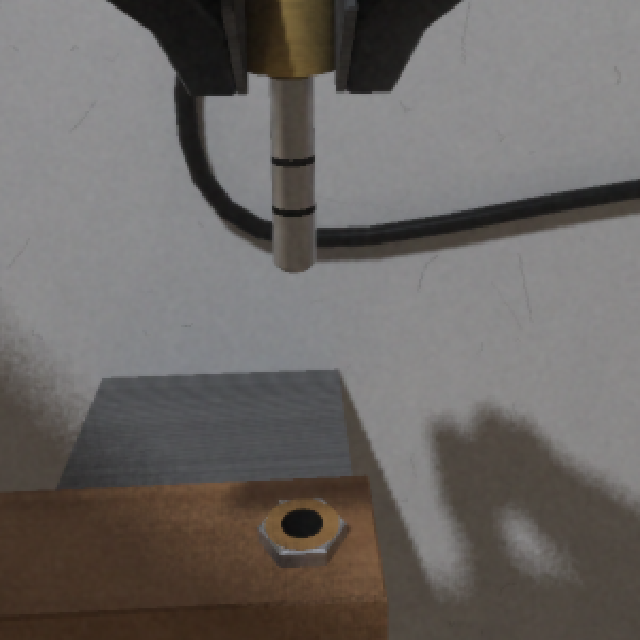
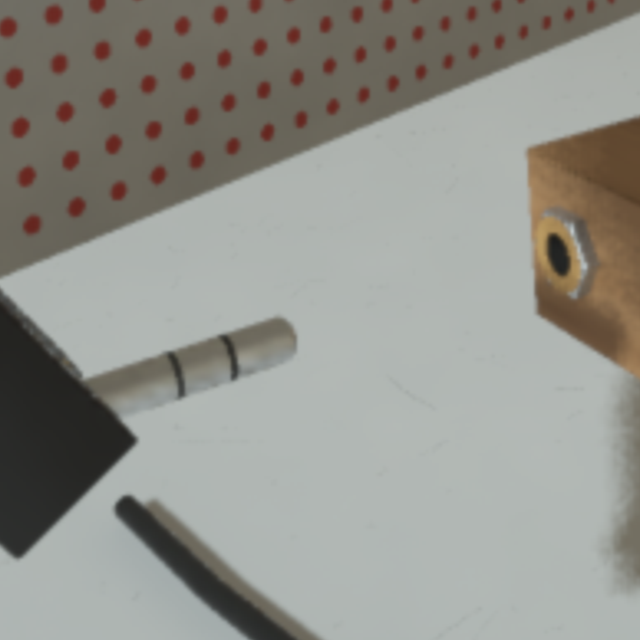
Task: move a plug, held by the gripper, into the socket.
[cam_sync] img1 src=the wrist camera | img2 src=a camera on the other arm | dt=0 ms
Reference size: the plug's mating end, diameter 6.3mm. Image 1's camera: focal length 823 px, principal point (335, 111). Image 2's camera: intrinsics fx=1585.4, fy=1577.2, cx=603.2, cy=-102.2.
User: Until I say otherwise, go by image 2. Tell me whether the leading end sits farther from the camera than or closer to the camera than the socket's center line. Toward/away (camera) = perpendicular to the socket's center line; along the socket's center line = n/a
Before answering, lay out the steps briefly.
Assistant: Image 2: leading end at (290, 336), socket at (558, 254)
Image 1: leading end at (294, 267), socket at (302, 523)
Let g be the gap along the axis, d the offset away from image 2's camera, and s the offset downward in image 2
s ≈ -1.0 mm
In image 2 it looks 38.6 mm out along the axis: 0.87 g + 0.49 d = 38.6
In image 1 it looks -0.4 mm across the axis (right is positive): 0.88 d - 0.47 s = -0.4
Solving: g = 44.9 mm, d = -1.0 mm
So: Closer

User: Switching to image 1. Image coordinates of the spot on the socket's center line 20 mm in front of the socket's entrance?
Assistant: (300, 412)

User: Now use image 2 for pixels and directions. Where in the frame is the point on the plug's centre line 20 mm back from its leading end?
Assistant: (150, 383)

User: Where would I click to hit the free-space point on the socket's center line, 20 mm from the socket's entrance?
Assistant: (446, 292)

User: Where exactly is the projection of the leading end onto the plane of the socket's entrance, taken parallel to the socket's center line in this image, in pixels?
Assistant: (559, 247)

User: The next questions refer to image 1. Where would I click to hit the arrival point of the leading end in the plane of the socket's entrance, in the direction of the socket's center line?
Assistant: (300, 529)
